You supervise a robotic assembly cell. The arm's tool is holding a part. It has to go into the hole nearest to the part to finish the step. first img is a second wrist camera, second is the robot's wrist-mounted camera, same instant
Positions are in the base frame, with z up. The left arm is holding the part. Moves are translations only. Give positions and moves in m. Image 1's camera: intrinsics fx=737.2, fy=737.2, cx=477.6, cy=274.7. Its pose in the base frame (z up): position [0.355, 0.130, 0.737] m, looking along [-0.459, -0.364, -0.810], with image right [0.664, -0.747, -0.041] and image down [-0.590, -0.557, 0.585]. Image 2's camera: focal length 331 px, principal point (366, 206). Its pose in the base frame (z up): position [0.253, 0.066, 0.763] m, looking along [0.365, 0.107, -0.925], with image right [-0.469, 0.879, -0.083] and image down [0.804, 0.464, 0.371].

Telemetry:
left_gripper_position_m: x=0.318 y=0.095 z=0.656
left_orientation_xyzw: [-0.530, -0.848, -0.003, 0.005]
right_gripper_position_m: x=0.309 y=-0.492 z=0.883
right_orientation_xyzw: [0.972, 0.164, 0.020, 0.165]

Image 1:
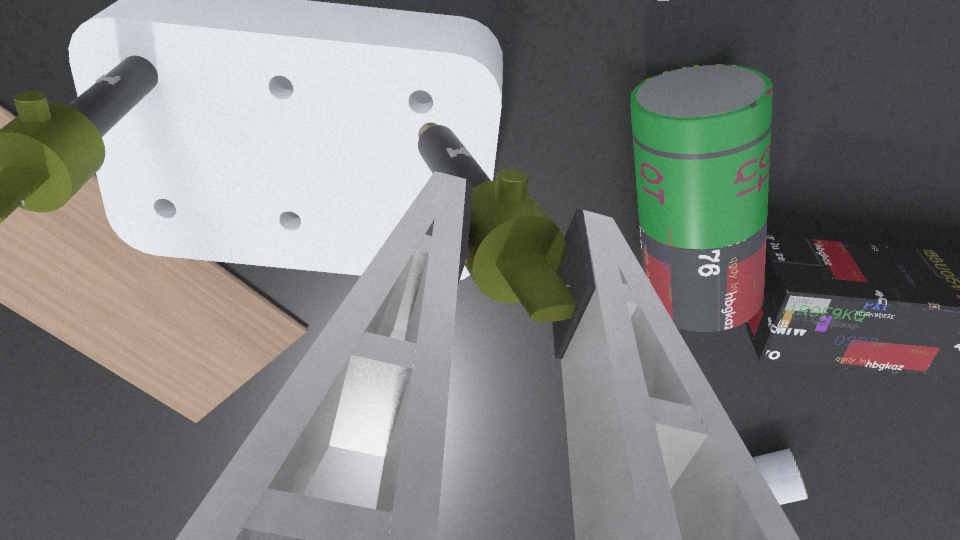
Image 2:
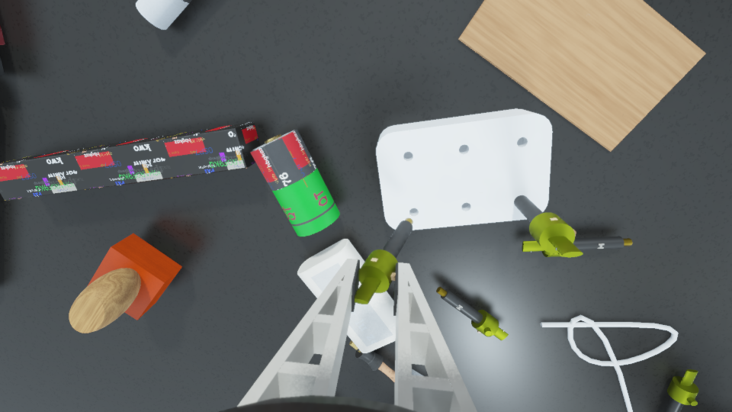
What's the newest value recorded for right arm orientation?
[0.972, 0.164, 0.020, 0.165]

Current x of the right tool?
0.309 m

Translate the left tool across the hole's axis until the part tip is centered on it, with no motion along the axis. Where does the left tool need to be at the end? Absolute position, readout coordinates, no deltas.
x=0.317 y=0.098 z=0.656
